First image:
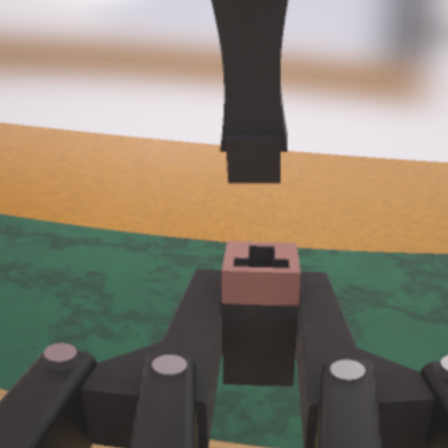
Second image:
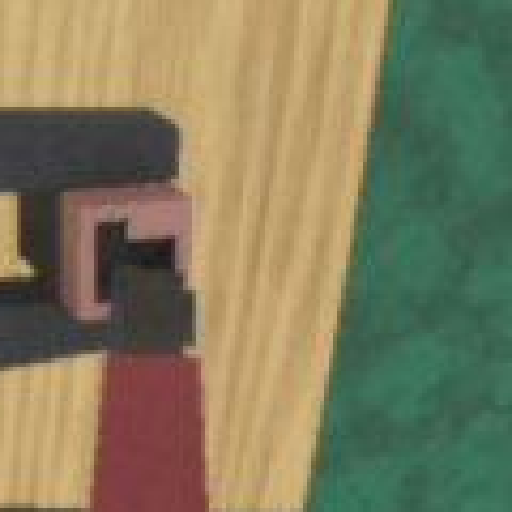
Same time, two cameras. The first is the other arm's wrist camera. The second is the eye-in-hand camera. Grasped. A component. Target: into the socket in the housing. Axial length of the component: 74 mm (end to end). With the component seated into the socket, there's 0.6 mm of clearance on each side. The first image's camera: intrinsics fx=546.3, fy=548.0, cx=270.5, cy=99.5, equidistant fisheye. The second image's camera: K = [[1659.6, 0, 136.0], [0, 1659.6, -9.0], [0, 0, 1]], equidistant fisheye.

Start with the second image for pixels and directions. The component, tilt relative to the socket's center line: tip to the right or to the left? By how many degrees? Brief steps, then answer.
Tip at (153, 304)
30 mm back along its center line: (150, 417)
If it were straight, that would be at (283, 422)
The difference has a component of 124.9 px to the left
At about 11.39 px/mm, that's 124.9 / 11.39 = 11.0 mm
Its rear end leans asin(11.0 / 30) = 22° that way, so its tip points to the right
Answer: 22° right
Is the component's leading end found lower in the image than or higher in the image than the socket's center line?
higher
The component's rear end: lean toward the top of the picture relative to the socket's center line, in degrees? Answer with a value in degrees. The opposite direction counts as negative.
3
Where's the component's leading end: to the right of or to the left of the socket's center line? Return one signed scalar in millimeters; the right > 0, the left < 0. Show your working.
Tip at (153, 304), socket at (136, 259)
Gap along the axis ≈ 17.2 mm
Pushed straight in, it lands at (96, 251)
Its miss has a component of 40.4 px to the left
Scale that way ≈ 8.75 px/mm
Offset = 40.4 / 8.75 = 4.6 mm
Answer: -4.6
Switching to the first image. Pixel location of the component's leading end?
(255, 168)
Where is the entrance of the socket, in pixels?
(261, 256)
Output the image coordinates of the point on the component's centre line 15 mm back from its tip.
(252, 84)
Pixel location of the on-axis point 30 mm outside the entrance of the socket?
(266, 85)
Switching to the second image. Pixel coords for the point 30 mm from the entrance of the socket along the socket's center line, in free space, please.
(249, 357)
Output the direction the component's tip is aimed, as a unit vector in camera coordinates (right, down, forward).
[0.02, -0.13, 0.99]
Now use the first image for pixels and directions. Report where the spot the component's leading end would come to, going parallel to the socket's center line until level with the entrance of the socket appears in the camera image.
(252, 267)
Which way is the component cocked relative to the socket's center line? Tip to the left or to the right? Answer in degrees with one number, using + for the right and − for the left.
2
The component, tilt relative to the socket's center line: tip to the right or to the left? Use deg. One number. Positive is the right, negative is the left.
2
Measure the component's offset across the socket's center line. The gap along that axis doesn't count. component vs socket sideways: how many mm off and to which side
1.4 mm, left
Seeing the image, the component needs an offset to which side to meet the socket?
The right
